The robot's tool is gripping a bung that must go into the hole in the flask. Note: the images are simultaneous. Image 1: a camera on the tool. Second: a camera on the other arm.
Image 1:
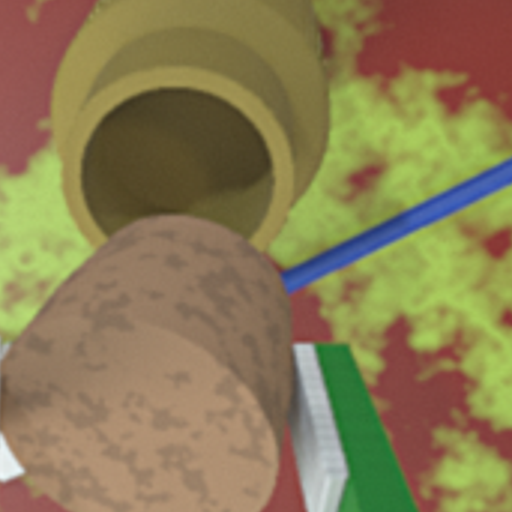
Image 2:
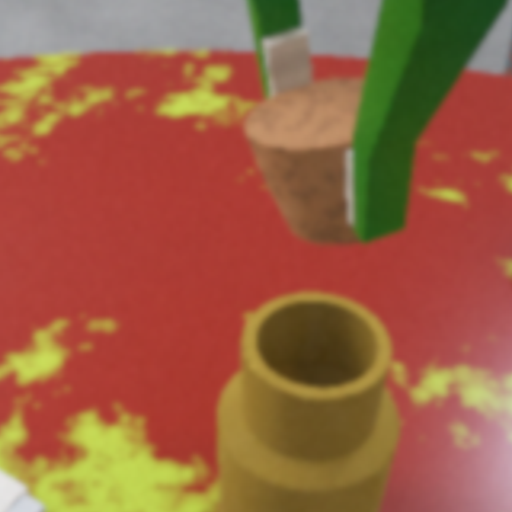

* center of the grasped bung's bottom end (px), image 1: (189, 302)
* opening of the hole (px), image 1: (176, 179)
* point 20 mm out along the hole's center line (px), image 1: (166, 227)
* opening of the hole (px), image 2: (317, 341)
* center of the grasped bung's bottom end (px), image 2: (347, 211)
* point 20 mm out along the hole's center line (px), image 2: (323, 286)
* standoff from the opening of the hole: 46.5 mm
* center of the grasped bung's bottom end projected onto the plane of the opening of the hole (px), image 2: (330, 353)
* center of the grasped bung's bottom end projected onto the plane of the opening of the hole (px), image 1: (207, 175)

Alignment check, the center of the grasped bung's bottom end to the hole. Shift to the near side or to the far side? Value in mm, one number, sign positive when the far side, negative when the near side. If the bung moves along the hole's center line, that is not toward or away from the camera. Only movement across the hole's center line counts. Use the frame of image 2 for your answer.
+3.7

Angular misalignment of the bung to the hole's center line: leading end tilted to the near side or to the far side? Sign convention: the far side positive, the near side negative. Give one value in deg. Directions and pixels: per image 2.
-4

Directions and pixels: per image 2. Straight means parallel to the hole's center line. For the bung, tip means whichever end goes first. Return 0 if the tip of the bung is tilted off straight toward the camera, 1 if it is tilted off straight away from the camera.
0

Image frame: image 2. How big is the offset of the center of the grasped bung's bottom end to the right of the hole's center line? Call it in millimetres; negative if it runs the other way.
+3.8

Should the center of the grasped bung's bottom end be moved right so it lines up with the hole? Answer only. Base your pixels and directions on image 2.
no

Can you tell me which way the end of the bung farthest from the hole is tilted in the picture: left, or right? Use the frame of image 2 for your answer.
Left

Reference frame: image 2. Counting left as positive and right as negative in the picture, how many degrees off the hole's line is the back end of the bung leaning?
15°
